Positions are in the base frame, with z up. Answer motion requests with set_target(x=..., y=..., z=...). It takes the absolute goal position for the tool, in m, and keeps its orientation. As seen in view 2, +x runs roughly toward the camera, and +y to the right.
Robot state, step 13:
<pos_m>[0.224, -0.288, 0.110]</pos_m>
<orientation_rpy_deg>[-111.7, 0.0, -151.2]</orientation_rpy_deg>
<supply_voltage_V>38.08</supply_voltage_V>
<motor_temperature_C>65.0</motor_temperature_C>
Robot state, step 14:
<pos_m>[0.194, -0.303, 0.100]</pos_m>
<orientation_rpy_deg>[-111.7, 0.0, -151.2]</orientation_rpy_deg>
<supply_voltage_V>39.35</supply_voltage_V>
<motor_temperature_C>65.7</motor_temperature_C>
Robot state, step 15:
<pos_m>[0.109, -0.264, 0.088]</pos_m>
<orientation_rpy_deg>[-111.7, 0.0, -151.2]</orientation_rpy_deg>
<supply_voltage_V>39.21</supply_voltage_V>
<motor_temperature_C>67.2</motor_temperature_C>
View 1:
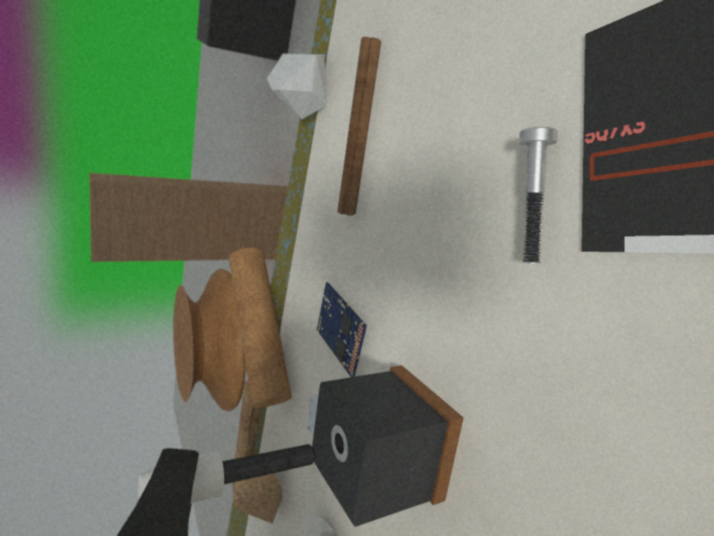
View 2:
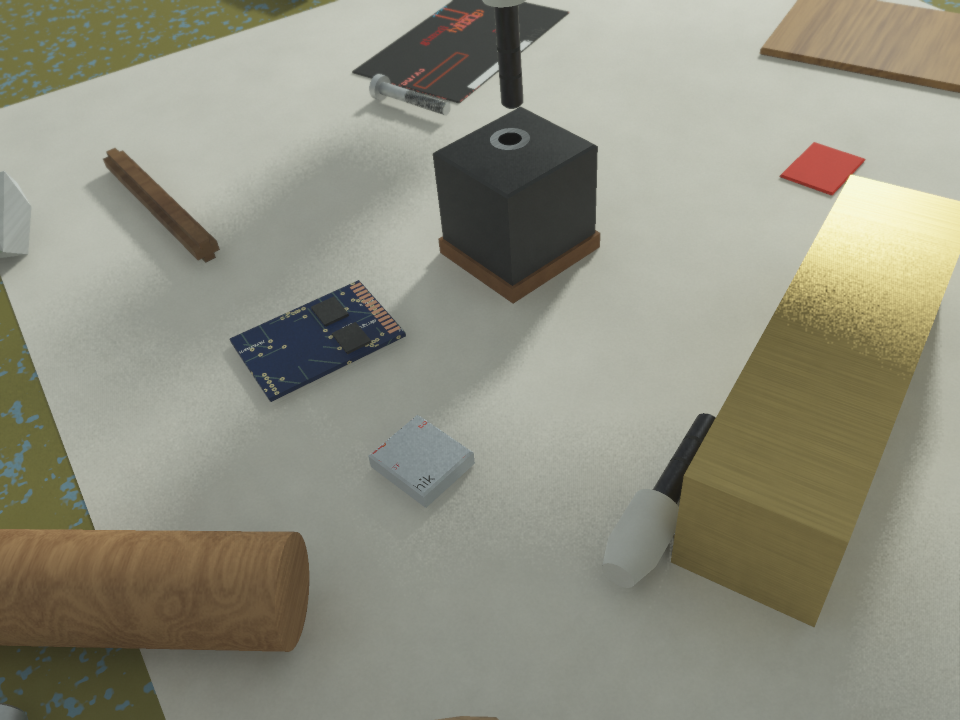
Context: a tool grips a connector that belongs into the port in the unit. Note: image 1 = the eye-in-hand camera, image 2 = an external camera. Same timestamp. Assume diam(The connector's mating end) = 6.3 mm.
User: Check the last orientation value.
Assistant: [-111.7, 0.0, -151.2]

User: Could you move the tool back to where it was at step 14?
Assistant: set_target(x=0.194, y=-0.303, z=0.100)

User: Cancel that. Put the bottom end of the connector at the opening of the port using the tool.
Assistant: set_target(x=0.110, y=-0.265, z=0.078)
